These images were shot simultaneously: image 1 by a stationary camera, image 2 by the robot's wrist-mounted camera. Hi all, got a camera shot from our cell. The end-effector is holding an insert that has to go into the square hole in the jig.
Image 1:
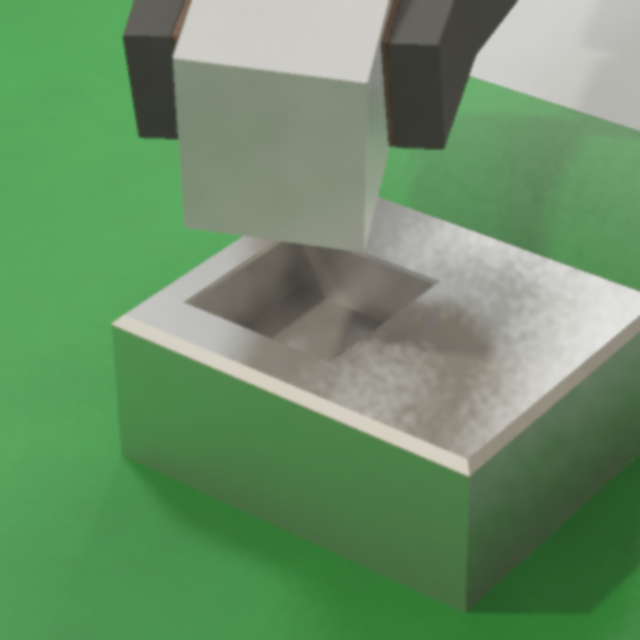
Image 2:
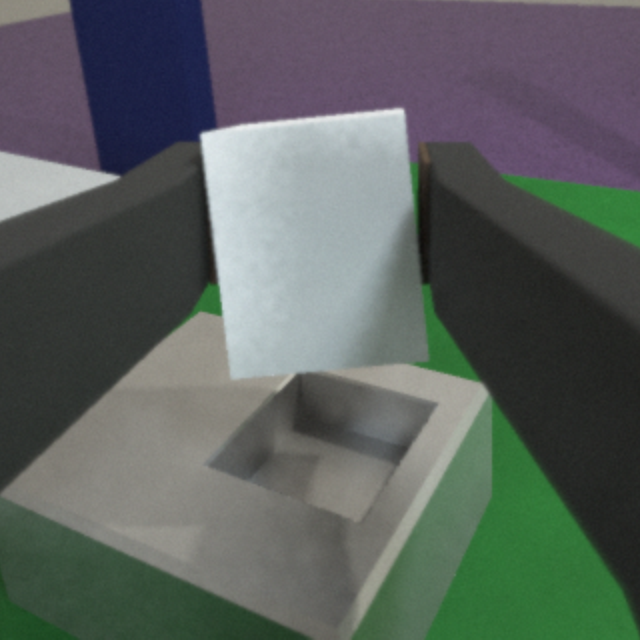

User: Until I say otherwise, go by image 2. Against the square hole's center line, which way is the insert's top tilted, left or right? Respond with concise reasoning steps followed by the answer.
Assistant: Bottom at (337, 338)
30 mm back along its center line: (320, 182)
If it were straight, that would be at (326, 193)
The difference has a component of 4.7 px left
At about 5.51 px/mm, that's 4.7 / 5.51 = 0.9 mm
Its top leans asin(0.9 / 30) = 2° that way, so its bottom points right
Final answer: Left
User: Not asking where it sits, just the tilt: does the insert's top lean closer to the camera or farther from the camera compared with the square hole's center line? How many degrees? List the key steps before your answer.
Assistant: If it were straight, the insert would be seen about 57° from end-on
It's seen about 72° from end-on
Its top leans 72 - 57 = 15° farther from the camera, so its bottom points closer to the camera
Final answer: 15 degrees farther
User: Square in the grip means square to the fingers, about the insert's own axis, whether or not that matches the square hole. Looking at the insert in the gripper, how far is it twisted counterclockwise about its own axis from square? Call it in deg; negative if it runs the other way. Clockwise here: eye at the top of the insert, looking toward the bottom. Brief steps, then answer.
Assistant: Across its bottom, its midline runs from (250, 346) to (425, 330)
Square in the fingers, that would run from (249, 347) to (425, 329)
So it's rolled about 1° clockwise
Final answer: -1
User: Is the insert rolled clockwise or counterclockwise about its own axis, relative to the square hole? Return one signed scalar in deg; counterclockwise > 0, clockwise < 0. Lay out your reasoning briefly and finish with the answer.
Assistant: Across its bottom, its midline runs from (250, 346) to (425, 330)
Matched to the square hole, that would run from (266, 333) to (417, 343)
So it's rolled about 26° counterclockwise
Final answer: 26
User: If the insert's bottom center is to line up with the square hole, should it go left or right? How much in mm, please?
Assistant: 3.8 mm left
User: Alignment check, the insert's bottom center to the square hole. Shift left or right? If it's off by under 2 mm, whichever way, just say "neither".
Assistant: Left
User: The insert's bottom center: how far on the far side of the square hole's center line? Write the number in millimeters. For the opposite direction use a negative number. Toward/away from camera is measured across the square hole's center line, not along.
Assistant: -2.7
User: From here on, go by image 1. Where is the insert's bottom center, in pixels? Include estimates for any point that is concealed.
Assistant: (291, 176)
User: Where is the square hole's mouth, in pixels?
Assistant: (312, 291)
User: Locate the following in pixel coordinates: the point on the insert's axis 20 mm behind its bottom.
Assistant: (290, 97)
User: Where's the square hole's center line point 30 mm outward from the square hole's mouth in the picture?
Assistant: (310, 154)
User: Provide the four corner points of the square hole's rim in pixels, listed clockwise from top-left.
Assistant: (187, 302), (296, 228), (435, 281), (329, 360)
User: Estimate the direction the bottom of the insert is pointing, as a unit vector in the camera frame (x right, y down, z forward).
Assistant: [0.00, 0.64, 0.77]
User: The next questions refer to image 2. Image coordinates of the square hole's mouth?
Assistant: (326, 432)
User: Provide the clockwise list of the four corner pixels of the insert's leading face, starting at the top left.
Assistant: (265, 320), (422, 305), (429, 361), (231, 379)
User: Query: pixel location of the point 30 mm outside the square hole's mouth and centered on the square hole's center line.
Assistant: (314, 304)
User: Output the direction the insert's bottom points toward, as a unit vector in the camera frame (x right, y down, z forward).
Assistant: [0.10, 0.99, 0.09]
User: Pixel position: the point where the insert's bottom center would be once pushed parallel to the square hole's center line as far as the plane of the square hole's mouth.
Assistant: (345, 439)
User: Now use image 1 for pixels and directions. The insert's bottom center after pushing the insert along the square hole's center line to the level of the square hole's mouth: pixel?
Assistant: (294, 283)
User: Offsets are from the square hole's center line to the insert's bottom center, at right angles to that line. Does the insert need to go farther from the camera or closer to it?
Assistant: Closer to the camera, by 3.0 mm.
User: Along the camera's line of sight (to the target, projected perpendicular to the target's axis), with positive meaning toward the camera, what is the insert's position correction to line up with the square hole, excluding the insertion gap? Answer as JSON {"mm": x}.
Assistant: {"mm": 3.0}
